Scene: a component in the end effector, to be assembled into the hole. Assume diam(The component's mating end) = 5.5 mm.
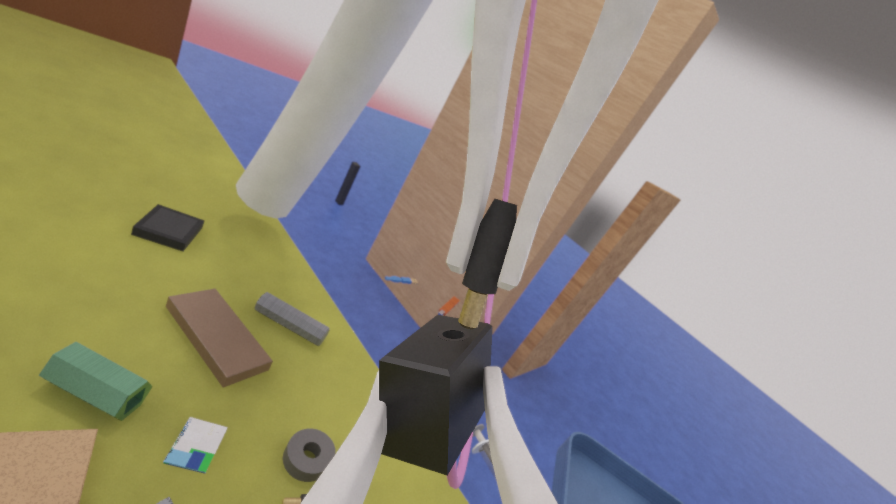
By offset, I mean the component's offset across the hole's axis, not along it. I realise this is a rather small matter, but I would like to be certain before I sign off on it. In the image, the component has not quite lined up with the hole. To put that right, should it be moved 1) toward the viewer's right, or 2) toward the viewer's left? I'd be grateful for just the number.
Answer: 2

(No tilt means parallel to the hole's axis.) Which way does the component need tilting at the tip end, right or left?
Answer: Right

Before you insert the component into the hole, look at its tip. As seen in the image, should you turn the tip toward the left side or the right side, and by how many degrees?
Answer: The right side, 15 degrees

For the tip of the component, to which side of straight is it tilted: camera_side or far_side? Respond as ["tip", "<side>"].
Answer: ["tip", "camera_side"]

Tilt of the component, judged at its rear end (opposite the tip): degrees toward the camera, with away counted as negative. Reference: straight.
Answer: -4°
